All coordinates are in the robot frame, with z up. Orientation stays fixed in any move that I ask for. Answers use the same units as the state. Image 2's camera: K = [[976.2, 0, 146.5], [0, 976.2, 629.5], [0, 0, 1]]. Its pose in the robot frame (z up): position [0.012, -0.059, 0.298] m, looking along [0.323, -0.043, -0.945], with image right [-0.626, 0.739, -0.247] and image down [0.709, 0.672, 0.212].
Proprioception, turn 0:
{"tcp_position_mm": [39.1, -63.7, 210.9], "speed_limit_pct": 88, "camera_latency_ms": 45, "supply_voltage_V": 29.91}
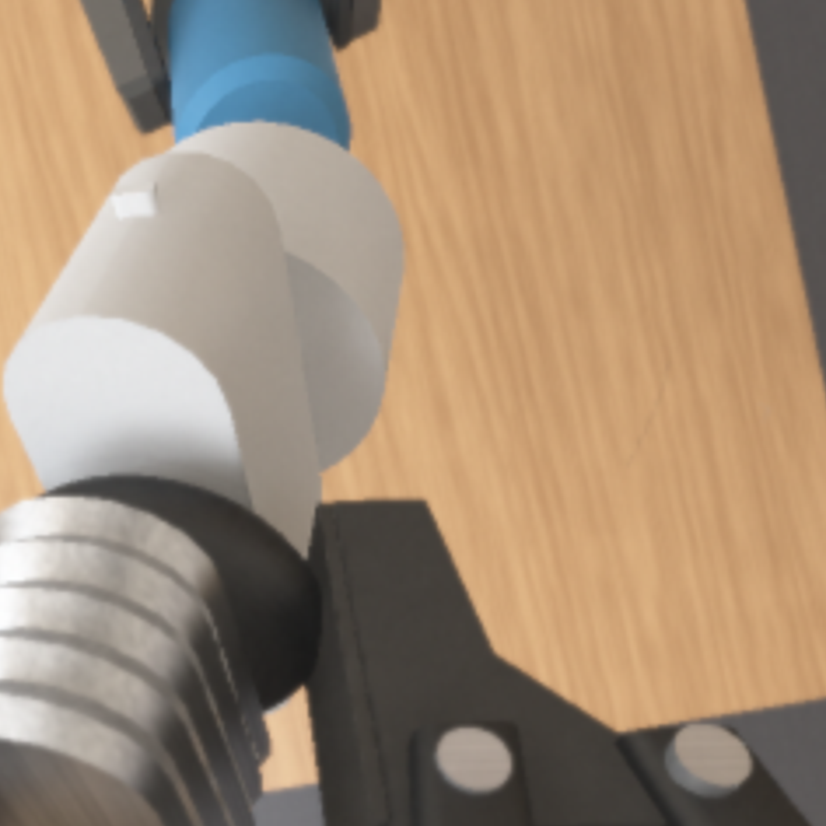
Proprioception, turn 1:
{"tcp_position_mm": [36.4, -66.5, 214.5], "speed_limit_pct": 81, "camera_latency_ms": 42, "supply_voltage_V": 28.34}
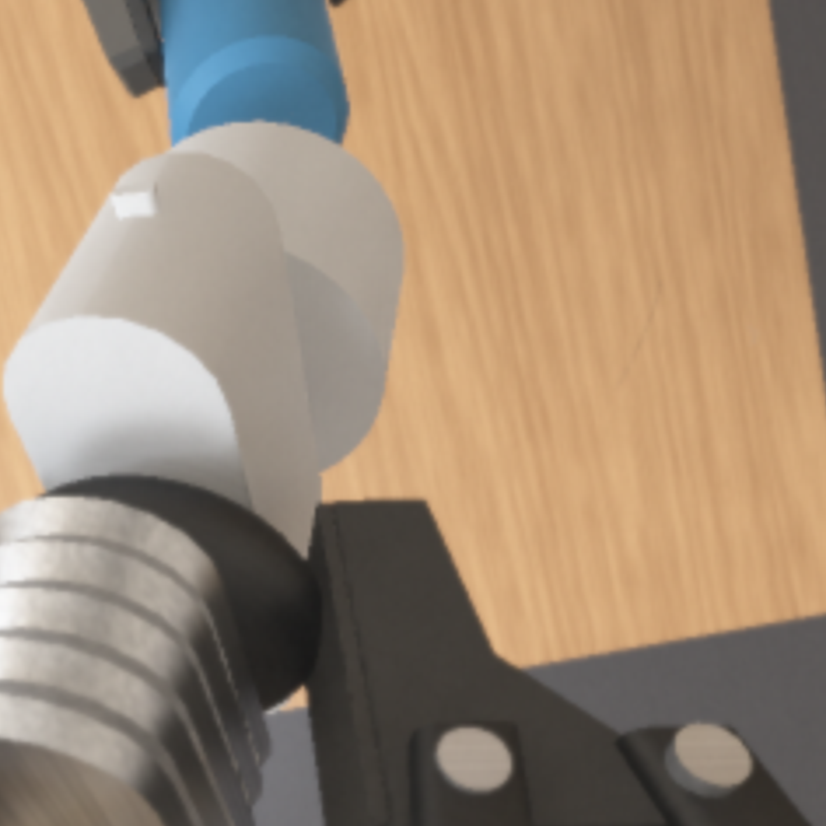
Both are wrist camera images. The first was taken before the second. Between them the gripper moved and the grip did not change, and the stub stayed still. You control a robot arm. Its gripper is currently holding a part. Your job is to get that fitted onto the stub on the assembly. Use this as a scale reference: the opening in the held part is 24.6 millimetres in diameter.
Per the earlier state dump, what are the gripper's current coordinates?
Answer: [36.4, -66.5, 214.5]
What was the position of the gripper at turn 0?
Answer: [39.1, -63.7, 210.9]
